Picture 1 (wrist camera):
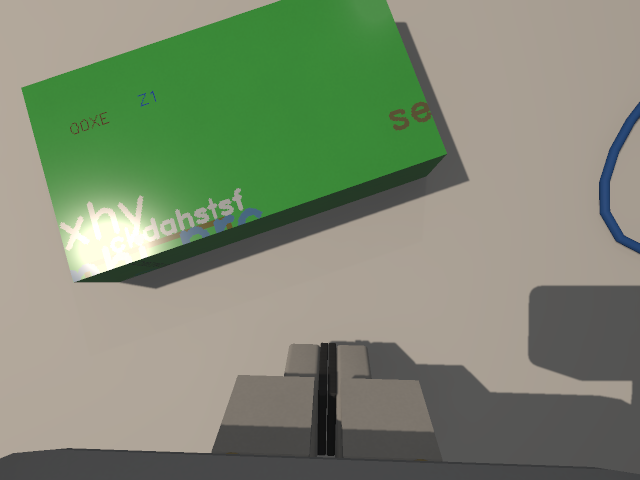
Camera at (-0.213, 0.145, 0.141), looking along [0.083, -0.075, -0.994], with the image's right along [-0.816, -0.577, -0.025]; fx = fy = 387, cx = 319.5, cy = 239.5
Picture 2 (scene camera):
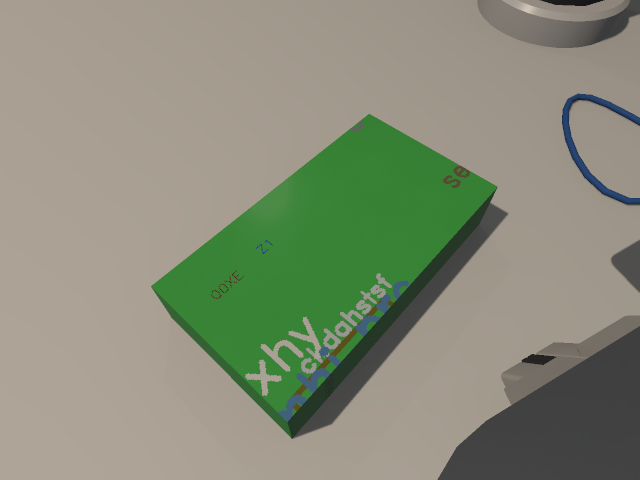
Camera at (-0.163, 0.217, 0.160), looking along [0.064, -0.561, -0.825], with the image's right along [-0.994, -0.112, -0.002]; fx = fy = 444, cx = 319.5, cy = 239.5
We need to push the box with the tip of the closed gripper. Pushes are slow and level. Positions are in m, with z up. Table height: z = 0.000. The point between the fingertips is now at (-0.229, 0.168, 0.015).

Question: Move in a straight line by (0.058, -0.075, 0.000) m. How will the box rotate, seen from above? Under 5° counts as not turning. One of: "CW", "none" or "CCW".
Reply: CCW

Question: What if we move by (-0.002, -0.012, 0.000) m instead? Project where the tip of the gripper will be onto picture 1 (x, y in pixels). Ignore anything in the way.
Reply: (353, 343)

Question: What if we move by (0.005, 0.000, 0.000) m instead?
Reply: (314, 360)
